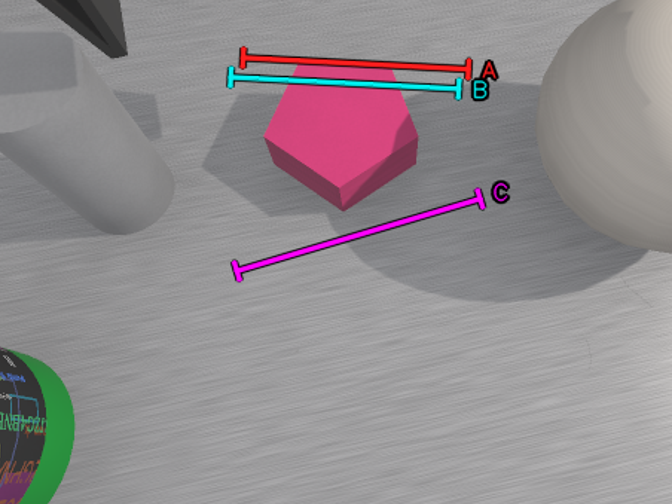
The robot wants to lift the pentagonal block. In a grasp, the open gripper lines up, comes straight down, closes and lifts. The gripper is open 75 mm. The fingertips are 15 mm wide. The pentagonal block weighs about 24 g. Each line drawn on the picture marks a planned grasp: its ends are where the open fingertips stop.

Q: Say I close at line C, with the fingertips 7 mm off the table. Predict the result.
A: The fingers miss it, and close on air.
